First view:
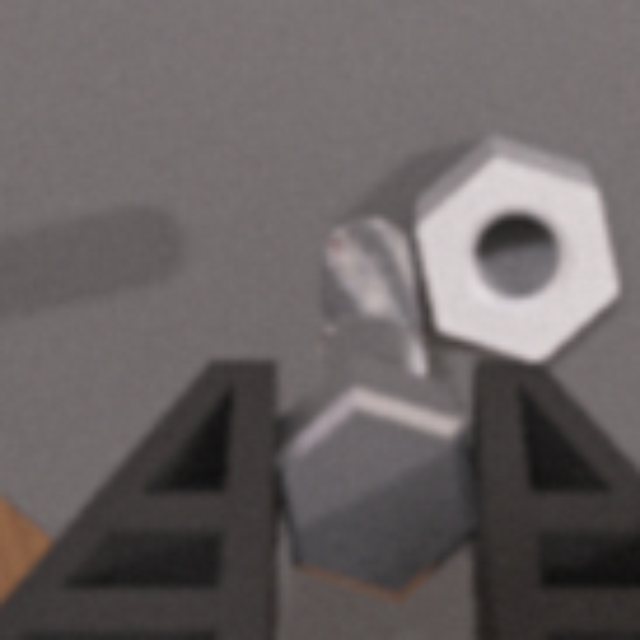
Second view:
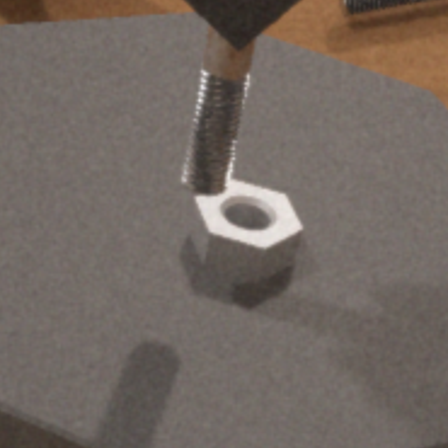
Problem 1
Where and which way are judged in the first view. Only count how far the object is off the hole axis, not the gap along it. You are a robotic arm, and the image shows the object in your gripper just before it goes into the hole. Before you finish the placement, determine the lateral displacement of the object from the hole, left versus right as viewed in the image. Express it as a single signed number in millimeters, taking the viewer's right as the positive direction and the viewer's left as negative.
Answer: -13.2 mm

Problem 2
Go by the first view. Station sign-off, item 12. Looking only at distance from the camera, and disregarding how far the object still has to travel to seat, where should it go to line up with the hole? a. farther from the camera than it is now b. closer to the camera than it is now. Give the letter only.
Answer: a
